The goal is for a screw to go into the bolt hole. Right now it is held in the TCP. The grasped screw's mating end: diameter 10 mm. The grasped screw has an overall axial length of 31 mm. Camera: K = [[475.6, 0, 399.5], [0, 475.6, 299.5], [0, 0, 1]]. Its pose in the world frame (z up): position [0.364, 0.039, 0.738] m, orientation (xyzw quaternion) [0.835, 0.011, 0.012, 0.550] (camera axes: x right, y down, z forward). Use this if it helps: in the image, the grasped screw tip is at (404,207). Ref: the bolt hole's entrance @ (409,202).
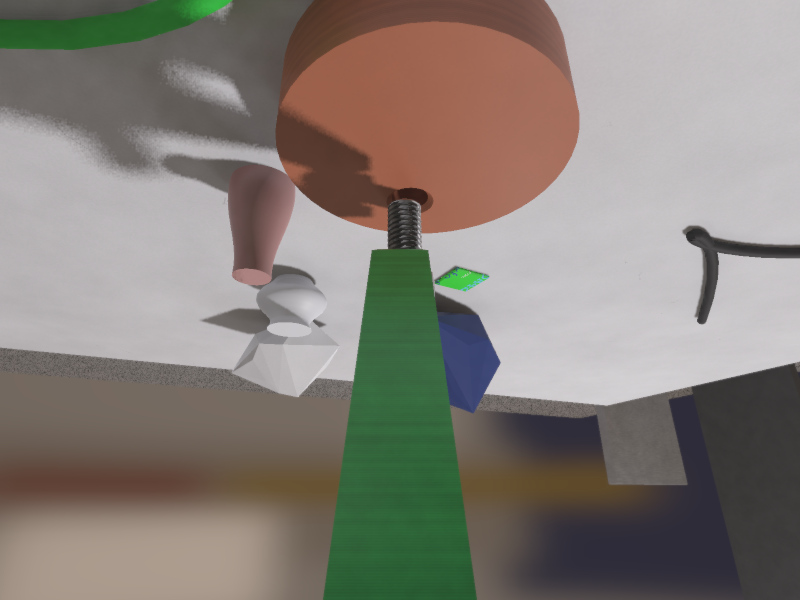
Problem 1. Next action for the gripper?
Shift the screw 2 mm right. Then slide it straight in.
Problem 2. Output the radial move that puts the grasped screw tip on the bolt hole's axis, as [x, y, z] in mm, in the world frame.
[1.7, 0.1, 0.0]
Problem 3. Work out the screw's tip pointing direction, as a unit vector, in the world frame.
[0.00, 0.03, -1.00]
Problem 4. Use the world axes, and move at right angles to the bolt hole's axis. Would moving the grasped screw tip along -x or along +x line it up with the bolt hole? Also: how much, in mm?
+x, 2 mm
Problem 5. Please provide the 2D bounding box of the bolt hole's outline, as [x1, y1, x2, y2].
[391, 190, 428, 212]
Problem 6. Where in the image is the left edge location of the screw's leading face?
(387,207)
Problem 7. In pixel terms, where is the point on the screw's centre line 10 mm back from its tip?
(404,237)
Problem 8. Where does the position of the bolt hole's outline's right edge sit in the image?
(428,201)
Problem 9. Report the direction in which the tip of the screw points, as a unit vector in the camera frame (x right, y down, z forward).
[-0.01, -0.93, 0.37]
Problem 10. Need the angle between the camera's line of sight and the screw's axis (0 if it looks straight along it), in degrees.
57.5°
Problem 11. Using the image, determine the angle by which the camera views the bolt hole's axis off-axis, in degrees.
55.2°
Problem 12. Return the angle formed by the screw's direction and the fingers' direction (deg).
3.7°
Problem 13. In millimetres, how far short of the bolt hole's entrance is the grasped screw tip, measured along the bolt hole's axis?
2 mm
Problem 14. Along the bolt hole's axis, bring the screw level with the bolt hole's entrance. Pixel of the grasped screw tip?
(404,202)
